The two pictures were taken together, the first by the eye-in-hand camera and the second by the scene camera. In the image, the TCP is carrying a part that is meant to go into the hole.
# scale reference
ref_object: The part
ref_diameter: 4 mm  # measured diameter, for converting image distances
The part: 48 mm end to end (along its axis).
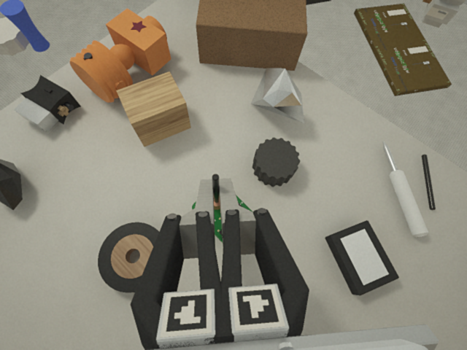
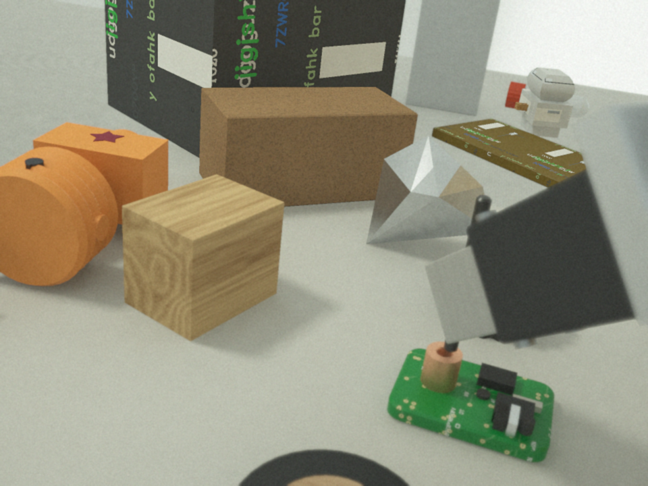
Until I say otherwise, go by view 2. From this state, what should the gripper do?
Move the part 1 mm left and 1 mm away from the camera. Then push it straight in.
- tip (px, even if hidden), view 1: x=216, y=200
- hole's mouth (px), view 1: x=216, y=199
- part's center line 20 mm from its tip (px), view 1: x=216, y=192
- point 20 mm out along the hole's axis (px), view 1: x=215, y=190
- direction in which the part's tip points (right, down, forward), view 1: [-0.04, 0.36, 0.93]
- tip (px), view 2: x=450, y=349
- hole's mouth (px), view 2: x=444, y=352
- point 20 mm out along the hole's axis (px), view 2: x=457, y=293
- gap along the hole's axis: 2 mm
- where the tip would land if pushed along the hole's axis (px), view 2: x=448, y=355
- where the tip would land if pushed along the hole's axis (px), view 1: x=216, y=201
